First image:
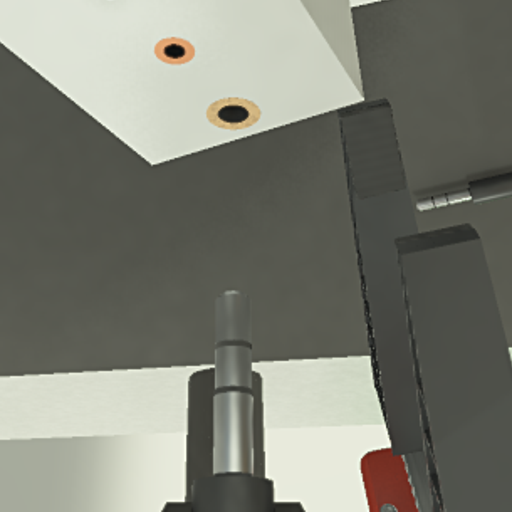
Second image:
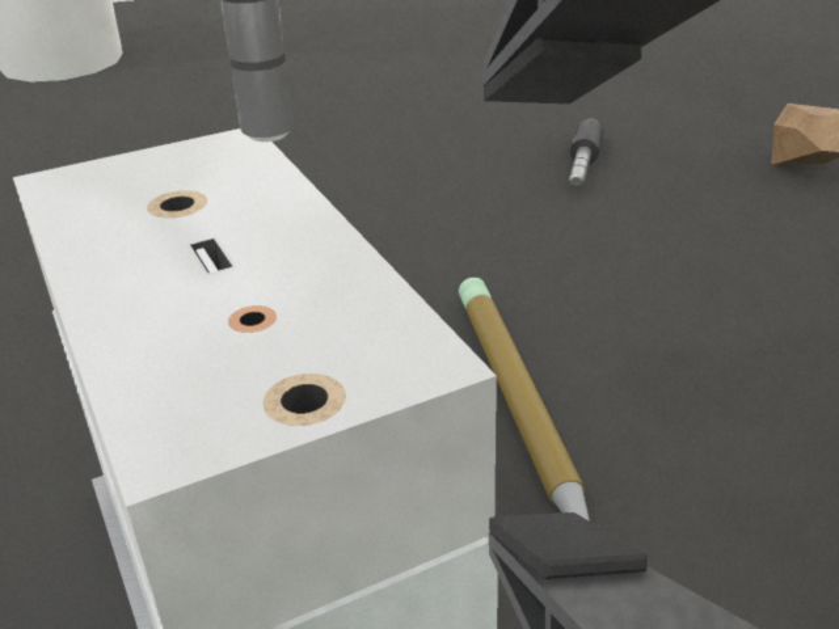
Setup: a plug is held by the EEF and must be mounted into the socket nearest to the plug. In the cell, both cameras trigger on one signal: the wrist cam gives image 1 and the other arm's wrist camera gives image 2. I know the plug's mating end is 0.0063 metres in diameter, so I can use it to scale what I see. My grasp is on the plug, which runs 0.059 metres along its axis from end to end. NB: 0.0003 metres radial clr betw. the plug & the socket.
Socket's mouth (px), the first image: (233, 114)
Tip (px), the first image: (233, 295)
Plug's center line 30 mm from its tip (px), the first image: (233, 481)
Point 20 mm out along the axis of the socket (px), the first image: (233, 193)
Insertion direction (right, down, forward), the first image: [0.00, -0.80, 0.59]
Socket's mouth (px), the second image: (304, 398)
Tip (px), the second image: (268, 134)
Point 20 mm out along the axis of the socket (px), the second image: (288, 282)
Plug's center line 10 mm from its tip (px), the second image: (256, 53)
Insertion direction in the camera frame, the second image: [0.03, 0.82, 0.57]
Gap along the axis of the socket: 41.1 mm
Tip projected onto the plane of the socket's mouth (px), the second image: (304, 398)
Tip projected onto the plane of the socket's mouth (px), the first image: (233, 114)
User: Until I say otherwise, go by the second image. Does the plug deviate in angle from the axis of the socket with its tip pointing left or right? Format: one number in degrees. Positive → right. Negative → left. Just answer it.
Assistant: 0
